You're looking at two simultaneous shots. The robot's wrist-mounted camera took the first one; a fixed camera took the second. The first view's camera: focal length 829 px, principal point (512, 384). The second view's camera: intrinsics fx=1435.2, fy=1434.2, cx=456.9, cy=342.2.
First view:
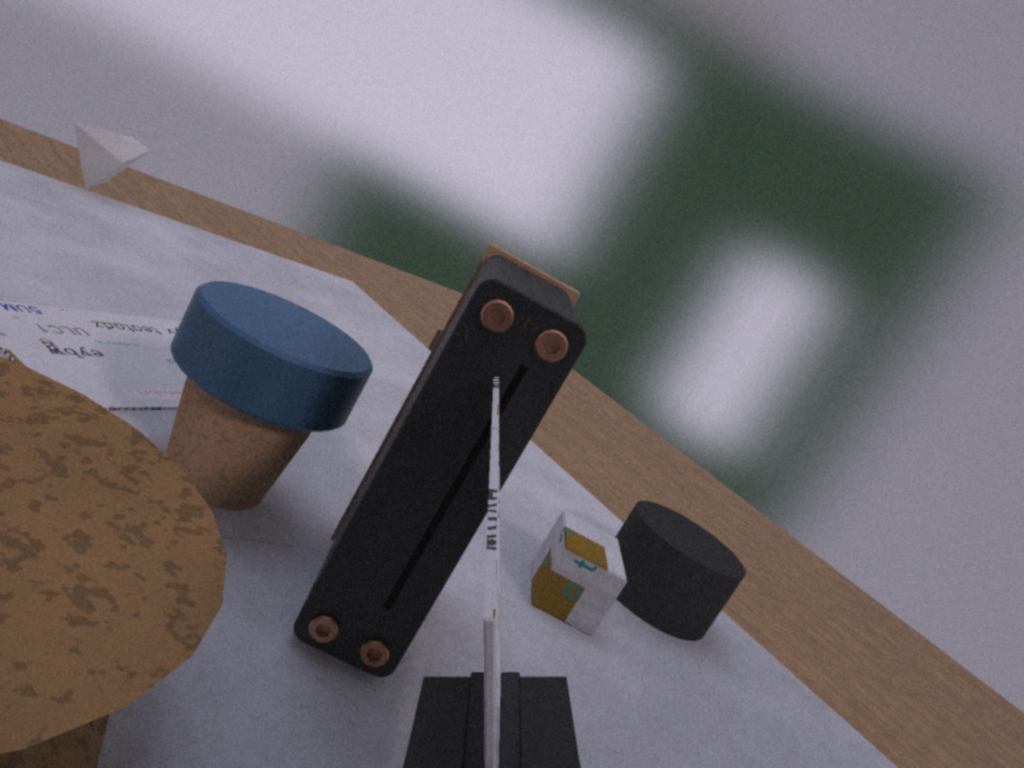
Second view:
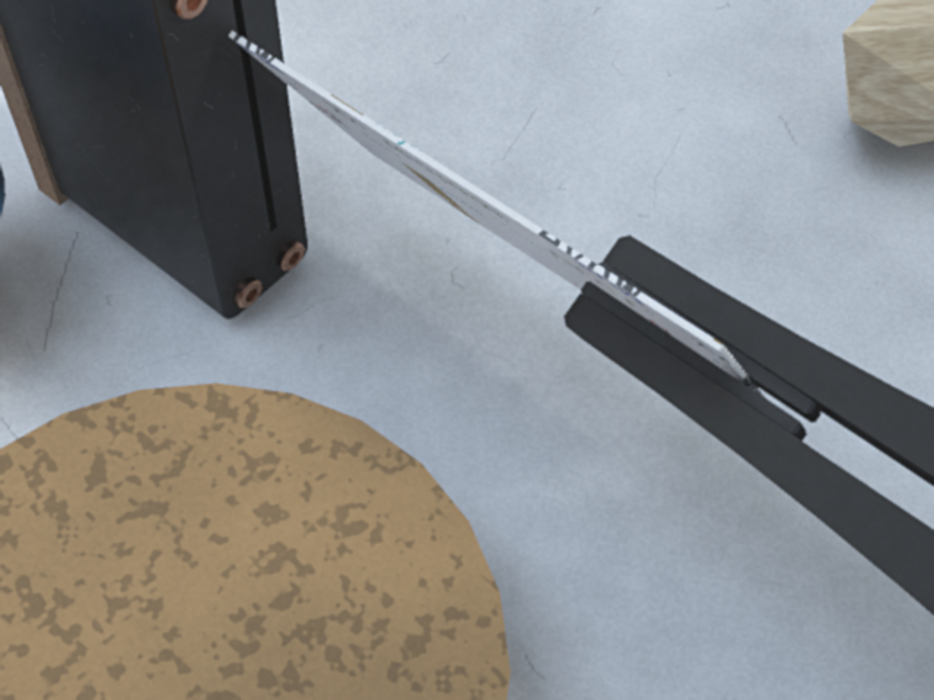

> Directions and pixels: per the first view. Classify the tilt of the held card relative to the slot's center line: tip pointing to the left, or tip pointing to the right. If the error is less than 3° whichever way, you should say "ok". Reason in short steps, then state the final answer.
Tip at (497, 520)
50 mm back along its center line: (494, 672)
If it were straight, that would be at (490, 681)
The difference has a component of 3.8 px to the right
At about 7.98 px/mm, that's 3.8 / 7.98 = 0.5 mm
Its tail end leans asin(0.5 / 50) = 1° that way, so its tip points to the left
So: ok

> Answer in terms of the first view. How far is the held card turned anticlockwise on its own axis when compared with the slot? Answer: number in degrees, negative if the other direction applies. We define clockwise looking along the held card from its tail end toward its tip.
29

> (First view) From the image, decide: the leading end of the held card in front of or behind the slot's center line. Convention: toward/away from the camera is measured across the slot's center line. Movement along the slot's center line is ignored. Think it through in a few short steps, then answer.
The first view: tip at (497, 520), slot at (452, 491)
The second view: tip at (308, 98), slot at (256, 123)
Let g be the gap along the axis, d the offset away from the first view's camera, and s the offset to the right in the first view
s ≈ 8.7 mm
In the first view it looks 3.6 mm out along the axis: 0.37 g + 0.92 d - 0.07 s = 3.6
In the second view it looks 4.6 mm out along the axis: 0.84 g + 0.53 d + 0.07 s = 4.6
Solving: g = 2.5 mm, d = 3.6 mm
So: behind

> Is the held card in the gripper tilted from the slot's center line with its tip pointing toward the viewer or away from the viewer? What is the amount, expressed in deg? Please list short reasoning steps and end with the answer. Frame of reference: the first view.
If it were straight, the held card would be seen about 24° from end-on
It's seen about 22° from end-on
Its tail end leans 24 - 22 = 2° toward the viewer, so its tip points away from the viewer
So: 2° away
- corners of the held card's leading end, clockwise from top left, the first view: (493, 384), (498, 384), (499, 646), (495, 646)
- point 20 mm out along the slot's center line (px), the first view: (444, 537)
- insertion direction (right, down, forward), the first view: [0.00, -0.24, 0.97]
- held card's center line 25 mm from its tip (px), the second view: (424, 173)
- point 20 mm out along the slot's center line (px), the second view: (348, 186)
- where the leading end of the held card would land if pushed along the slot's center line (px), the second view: (297, 91)
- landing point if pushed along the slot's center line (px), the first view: (497, 514)
